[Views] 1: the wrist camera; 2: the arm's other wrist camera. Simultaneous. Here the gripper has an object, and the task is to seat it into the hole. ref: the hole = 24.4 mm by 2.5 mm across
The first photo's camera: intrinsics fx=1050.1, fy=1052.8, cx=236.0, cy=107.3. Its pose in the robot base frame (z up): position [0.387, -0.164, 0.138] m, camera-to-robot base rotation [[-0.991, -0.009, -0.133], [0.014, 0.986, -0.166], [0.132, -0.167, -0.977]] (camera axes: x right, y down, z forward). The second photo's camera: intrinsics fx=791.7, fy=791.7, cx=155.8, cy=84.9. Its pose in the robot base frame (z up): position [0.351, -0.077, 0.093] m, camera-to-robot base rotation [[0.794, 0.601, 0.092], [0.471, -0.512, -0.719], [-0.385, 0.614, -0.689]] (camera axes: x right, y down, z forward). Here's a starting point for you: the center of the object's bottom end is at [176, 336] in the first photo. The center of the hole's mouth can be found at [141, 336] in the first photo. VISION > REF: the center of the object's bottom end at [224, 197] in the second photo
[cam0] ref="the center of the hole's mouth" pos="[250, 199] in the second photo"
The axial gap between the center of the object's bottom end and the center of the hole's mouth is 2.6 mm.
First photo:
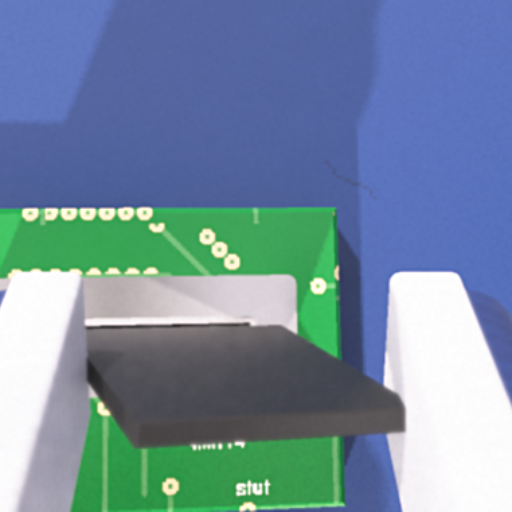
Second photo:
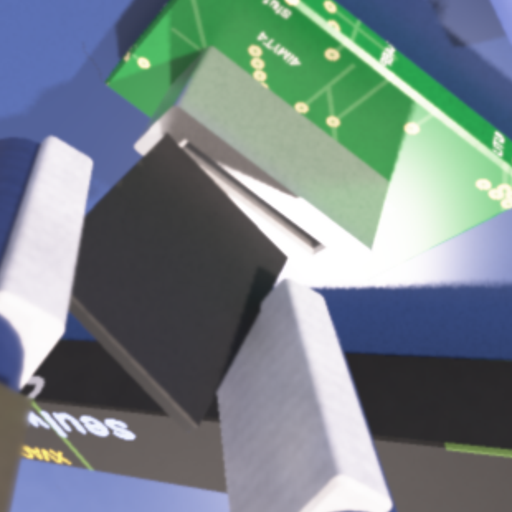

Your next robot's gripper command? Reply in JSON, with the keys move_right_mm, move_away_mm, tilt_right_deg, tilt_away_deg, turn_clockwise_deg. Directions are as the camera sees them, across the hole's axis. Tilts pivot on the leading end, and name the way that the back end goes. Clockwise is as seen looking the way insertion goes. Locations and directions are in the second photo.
{"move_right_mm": 3.4, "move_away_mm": 1.2, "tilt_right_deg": 7, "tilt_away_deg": 14, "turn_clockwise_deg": -1}
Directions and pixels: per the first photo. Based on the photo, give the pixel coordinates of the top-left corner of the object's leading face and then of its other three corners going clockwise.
[65, 329], [280, 324], [279, 343], [64, 349]
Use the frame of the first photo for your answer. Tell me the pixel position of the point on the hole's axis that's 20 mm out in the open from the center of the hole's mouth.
[151, 346]
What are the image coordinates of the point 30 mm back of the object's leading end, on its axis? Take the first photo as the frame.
[275, 419]
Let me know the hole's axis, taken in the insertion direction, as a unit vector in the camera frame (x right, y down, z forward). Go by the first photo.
[-0.13, 0.17, 0.98]
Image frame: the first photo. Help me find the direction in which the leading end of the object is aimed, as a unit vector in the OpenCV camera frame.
[-0.32, -0.02, 0.95]
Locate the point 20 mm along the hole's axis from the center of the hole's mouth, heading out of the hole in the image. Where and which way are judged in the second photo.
[201, 314]
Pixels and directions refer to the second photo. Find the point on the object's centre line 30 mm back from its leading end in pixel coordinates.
[121, 336]
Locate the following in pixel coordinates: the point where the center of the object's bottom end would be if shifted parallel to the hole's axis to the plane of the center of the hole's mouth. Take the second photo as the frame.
[230, 184]
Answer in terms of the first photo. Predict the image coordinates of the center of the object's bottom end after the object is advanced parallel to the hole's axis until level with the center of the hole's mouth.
[174, 335]
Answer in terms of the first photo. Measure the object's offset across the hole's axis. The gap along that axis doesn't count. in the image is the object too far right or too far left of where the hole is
too far right
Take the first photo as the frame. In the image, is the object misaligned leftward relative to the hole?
No
